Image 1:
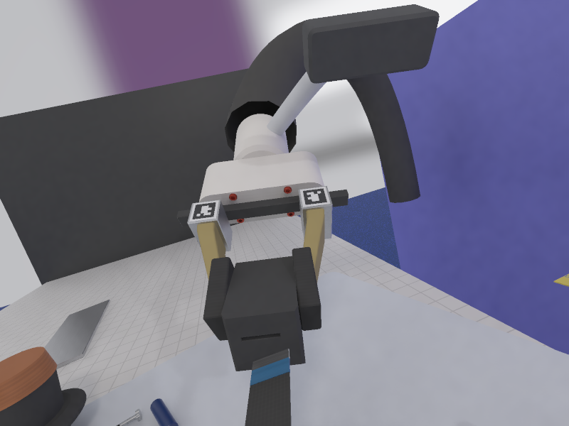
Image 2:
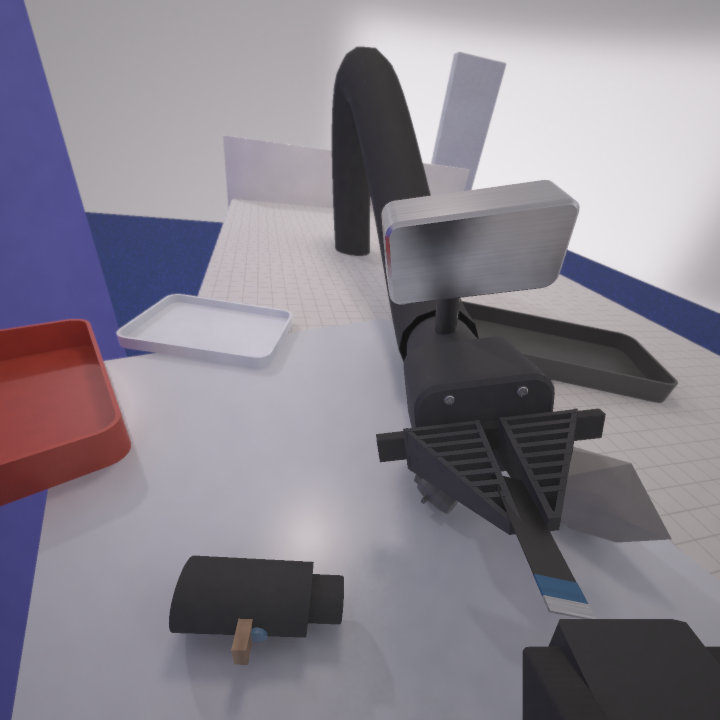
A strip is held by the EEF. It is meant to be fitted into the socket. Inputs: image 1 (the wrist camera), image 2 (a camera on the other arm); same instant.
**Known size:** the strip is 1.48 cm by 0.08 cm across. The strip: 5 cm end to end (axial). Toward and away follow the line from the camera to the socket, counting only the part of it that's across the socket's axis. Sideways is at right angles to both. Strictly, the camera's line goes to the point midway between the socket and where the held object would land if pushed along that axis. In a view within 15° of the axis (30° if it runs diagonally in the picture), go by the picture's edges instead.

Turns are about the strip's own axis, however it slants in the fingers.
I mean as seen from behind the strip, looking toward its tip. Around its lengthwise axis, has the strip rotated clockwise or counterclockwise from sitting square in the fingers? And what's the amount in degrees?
25.7° counterclockwise

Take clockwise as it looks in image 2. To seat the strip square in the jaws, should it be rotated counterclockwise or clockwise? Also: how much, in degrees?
25.7° counterclockwise

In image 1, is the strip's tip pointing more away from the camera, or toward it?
Away

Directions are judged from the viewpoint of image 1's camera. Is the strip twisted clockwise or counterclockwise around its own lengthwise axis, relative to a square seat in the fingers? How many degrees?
25.7° counterclockwise
